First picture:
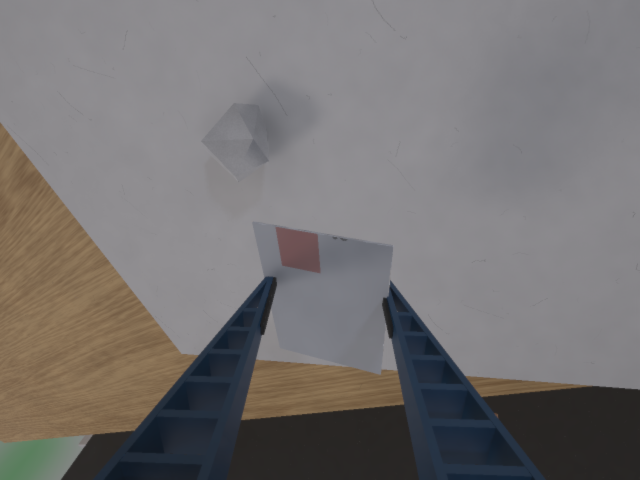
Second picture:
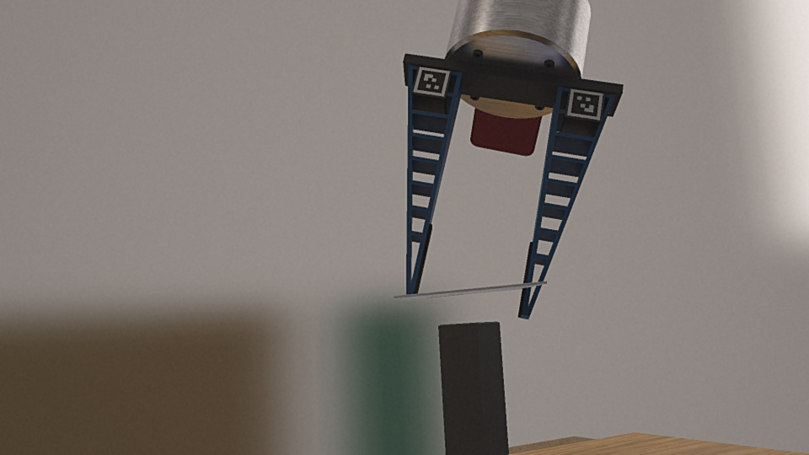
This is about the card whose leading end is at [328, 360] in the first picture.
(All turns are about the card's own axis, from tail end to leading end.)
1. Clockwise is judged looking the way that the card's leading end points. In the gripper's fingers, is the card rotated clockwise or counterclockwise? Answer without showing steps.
Clockwise
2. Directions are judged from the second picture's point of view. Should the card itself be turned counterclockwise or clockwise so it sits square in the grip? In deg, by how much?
16° clockwise
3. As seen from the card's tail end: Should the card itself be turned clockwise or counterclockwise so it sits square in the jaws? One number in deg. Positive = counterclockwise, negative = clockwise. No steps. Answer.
16
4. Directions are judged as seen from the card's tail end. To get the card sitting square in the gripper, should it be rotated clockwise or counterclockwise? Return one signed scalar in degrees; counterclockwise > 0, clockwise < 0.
16
